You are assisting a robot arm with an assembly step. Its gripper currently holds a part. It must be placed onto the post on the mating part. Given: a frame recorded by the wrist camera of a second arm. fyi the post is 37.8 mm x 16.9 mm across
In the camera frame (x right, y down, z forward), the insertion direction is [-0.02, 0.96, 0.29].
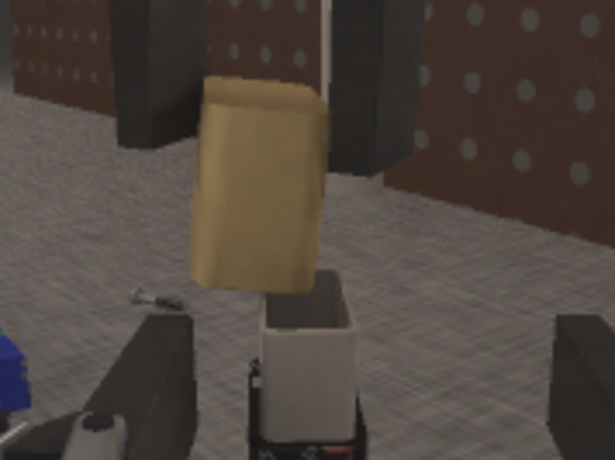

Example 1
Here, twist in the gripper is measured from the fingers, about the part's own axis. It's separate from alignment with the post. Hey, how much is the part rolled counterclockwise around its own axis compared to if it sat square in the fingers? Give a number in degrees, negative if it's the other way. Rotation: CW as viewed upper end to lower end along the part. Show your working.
Across its lower end, its midline runs from [190, 251] to [303, 259]
Square in the fingers, that would run from [198, 243] to [298, 268]
So it's rolled about 32° counterclockwise
So: +32
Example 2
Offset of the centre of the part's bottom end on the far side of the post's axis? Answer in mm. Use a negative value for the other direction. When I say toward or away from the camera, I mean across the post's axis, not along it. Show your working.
Lower end at [247, 255], post at [304, 297]
Gap along the axis ≈ 3.7 mm
Pushed straight on, it lands at [247, 273]
Its miss has a component of 23.9 px to the far side
Scale that way ≈ 1.65 px/mm
Offset = 23.9 / 1.65 = 14.5 mm
So: +14.5
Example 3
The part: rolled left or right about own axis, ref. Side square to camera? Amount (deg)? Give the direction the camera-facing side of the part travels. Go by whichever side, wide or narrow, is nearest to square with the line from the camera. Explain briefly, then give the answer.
Across its lower end, its midline runs from [190, 251] to [303, 259]
Square to the camera, that would run from [190, 250] to [303, 261]
So it's rolled about 5° right
So: Right, 5°
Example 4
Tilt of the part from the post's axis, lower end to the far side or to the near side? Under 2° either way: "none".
none
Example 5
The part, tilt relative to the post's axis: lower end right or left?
Left
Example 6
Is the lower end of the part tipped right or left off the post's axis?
Left
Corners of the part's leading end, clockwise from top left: [190, 222], [292, 230], [317, 296], [190, 287]
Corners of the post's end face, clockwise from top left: [259, 266], [340, 266], [359, 333], [260, 334]
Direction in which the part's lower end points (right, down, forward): [-0.12, 0.95, 0.28]
